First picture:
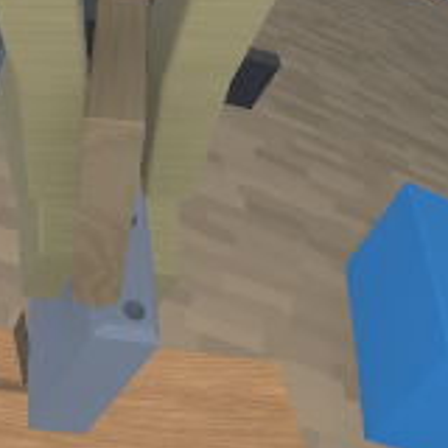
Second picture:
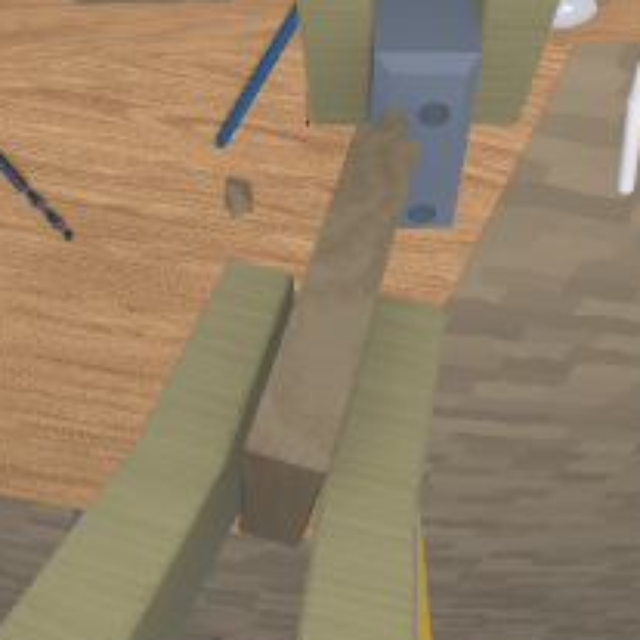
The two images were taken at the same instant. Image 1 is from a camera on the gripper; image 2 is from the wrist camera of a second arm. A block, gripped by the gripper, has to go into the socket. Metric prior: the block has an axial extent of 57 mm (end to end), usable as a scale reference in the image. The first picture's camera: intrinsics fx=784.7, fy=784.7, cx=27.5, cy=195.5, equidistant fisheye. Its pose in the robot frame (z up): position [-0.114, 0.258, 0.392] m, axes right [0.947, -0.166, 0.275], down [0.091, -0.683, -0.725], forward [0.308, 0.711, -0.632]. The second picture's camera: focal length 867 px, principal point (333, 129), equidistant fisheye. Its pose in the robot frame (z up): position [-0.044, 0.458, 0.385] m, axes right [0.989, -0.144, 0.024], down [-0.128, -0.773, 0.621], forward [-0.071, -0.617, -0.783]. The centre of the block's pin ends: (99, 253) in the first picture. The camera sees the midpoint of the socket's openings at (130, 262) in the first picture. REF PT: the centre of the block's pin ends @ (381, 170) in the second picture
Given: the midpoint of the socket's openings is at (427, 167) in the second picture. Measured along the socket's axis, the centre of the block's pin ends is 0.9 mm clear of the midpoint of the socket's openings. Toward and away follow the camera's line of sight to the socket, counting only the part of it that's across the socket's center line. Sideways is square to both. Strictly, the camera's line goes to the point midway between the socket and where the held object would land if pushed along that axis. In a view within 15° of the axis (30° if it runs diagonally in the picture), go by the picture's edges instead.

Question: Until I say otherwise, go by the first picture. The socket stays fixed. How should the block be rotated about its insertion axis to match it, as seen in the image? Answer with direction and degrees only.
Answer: counterclockwise 7 degrees

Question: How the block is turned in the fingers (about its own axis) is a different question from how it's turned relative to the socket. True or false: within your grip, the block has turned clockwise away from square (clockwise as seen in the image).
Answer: True

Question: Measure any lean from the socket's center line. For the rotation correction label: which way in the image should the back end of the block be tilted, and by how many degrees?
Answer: Right, 13°

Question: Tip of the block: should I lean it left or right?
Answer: Left.
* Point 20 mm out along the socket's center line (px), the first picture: (165, 206)
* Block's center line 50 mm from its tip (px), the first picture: (117, 77)
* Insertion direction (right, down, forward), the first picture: [-0.25, 0.62, 0.75]
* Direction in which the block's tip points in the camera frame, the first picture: [0.01, 0.65, 0.76]
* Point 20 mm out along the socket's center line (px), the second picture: (436, 271)
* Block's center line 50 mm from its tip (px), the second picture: (291, 457)
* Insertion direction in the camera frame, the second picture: [0.00, -0.74, 0.68]
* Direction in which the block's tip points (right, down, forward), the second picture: [0.26, -0.70, 0.66]
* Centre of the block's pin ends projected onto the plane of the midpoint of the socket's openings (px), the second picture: (380, 166)
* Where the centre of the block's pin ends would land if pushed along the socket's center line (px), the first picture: (98, 255)

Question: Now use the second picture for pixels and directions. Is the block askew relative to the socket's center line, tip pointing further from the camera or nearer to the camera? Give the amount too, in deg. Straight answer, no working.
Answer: Further, 2°

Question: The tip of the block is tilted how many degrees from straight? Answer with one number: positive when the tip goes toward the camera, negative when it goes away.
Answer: -2°
